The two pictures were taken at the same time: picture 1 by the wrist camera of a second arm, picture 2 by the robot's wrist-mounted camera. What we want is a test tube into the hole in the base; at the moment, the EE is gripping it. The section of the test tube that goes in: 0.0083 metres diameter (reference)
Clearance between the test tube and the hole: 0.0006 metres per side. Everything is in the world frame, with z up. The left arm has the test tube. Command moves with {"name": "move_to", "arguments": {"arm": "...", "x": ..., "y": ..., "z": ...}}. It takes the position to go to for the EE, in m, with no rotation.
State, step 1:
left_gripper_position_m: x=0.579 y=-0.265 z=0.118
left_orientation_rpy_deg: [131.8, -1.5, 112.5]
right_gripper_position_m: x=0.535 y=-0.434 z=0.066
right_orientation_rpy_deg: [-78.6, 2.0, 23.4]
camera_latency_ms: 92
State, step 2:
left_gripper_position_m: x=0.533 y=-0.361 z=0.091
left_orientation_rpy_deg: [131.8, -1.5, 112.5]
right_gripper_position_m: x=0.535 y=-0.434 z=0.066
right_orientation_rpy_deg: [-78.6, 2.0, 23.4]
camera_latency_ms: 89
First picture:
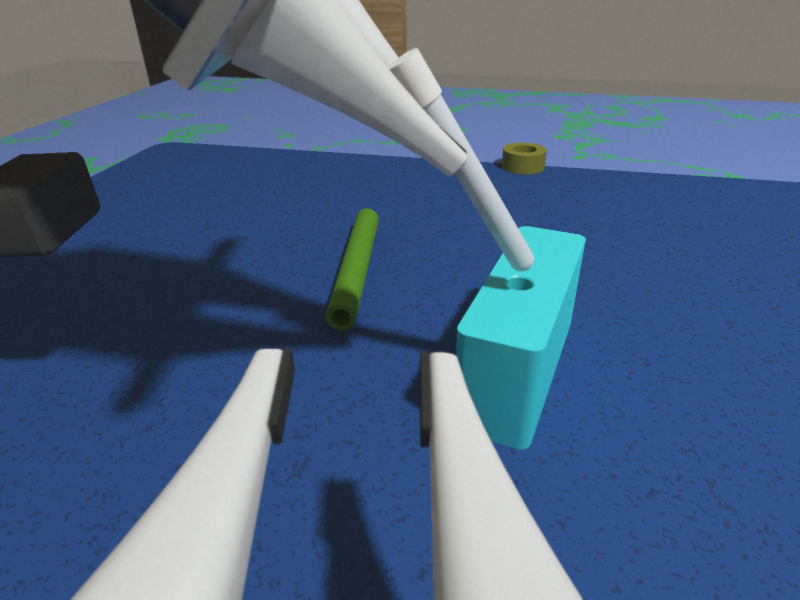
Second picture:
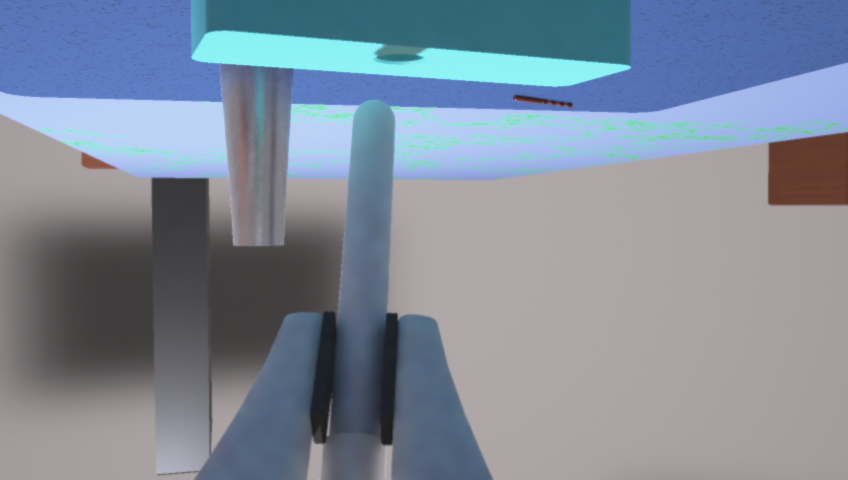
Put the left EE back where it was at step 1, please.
{"name": "move_to", "arguments": {"arm": "left", "x": 0.579, "y": -0.265, "z": 0.118}}
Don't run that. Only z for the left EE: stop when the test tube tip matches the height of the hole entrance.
{"name": "move_to", "arguments": {"arm": "left", "x": 0.533, "y": -0.361, "z": 0.082}}
